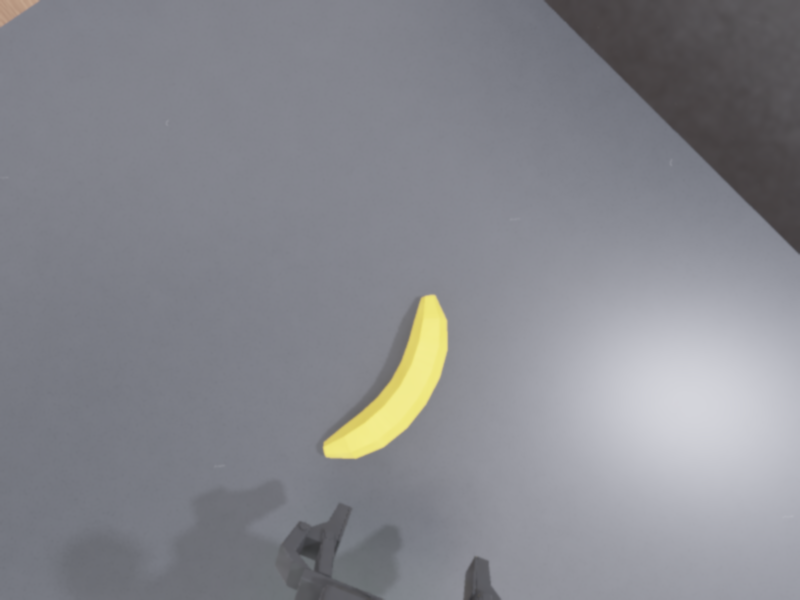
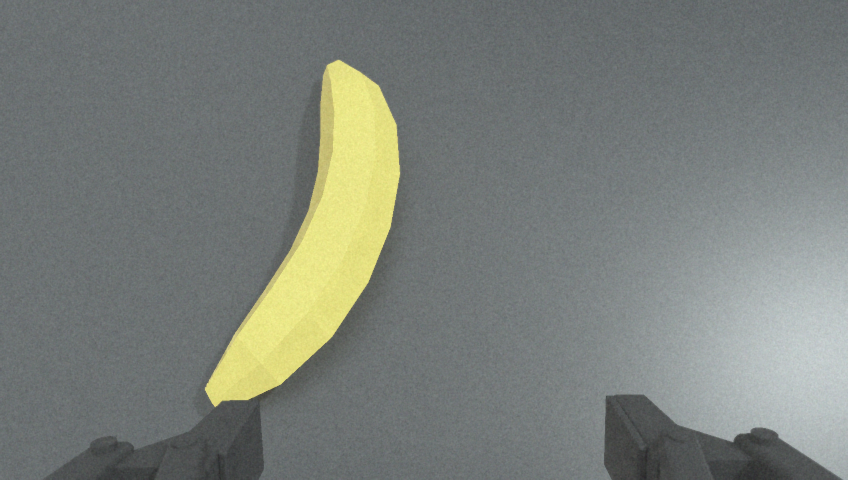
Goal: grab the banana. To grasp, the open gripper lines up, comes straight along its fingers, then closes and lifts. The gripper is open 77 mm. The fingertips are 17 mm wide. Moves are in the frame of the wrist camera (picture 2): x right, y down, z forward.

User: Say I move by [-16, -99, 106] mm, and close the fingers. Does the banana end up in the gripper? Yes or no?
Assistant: Yes

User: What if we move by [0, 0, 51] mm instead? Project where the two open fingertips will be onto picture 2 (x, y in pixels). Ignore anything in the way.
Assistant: [304, 383] and [556, 379]
